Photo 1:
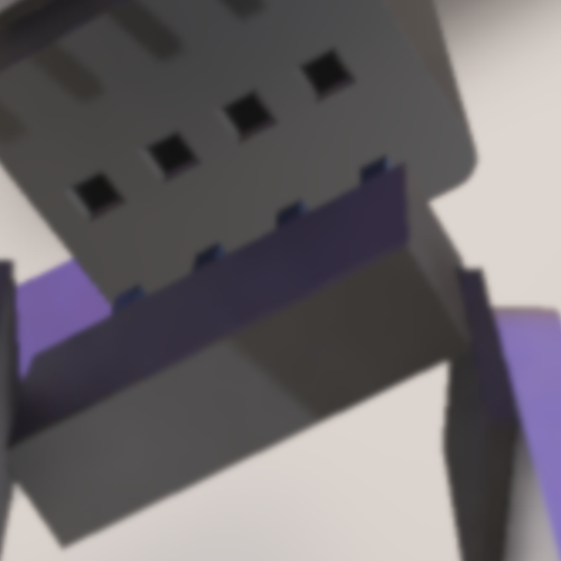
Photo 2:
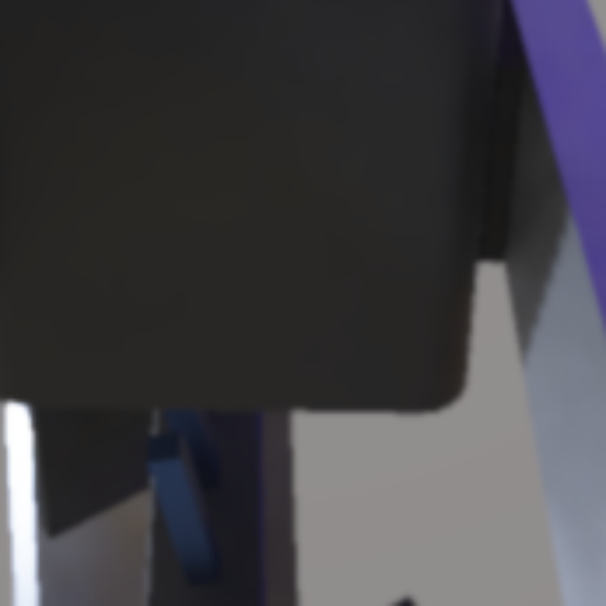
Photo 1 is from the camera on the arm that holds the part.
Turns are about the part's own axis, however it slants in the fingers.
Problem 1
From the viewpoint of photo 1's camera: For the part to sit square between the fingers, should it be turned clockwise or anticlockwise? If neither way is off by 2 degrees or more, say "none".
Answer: Clockwise
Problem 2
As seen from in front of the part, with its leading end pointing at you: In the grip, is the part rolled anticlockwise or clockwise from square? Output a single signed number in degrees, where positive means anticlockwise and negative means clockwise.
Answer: -32
